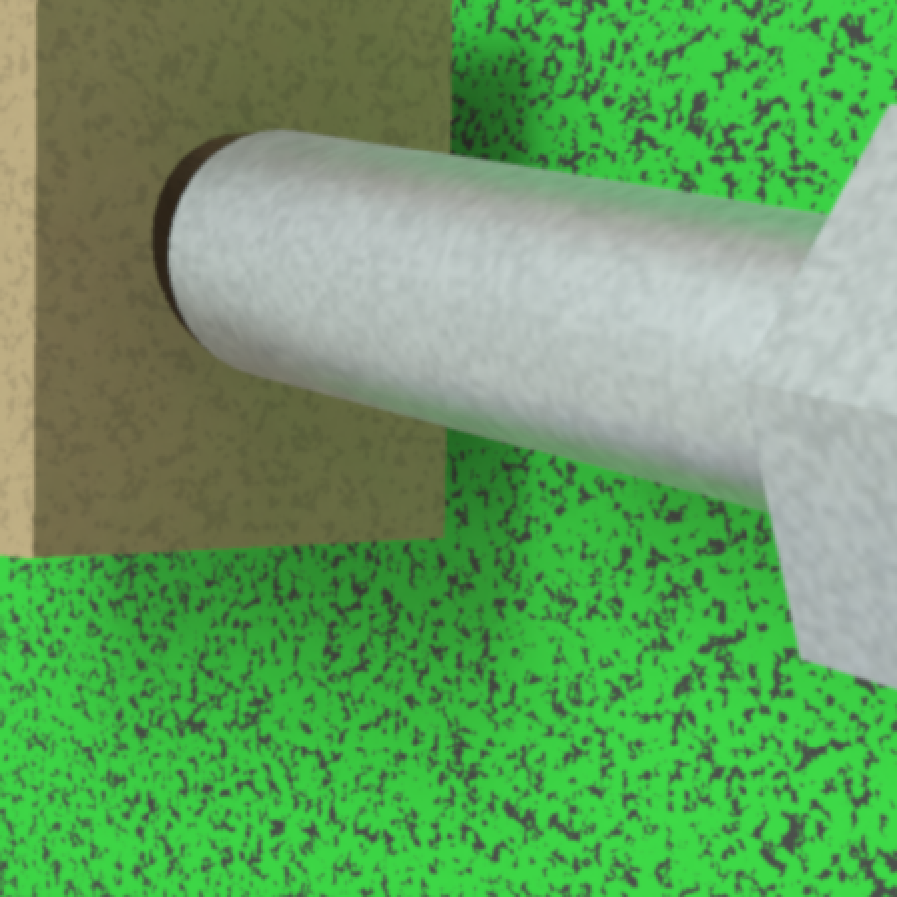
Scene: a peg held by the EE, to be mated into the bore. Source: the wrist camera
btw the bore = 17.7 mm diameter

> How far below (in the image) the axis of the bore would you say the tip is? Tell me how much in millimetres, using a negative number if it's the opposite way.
+0.3
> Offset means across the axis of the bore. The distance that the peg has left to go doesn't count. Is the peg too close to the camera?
Yes.
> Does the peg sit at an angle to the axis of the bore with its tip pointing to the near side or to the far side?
Far side
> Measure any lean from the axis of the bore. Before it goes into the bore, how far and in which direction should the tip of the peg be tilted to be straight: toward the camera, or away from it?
1.6° toward the camera
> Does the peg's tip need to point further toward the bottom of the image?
Yes
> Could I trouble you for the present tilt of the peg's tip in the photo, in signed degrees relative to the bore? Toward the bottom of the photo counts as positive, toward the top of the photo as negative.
-9.0°
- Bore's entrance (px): (261,251)
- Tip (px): (284,255)
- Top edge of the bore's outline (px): (248,132)
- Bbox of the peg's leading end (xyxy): [169, 129, 386, 376]
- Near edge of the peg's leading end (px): (169,258)
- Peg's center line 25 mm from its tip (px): (538,309)
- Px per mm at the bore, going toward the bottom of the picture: 13.4
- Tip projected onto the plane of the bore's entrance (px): (206,257)
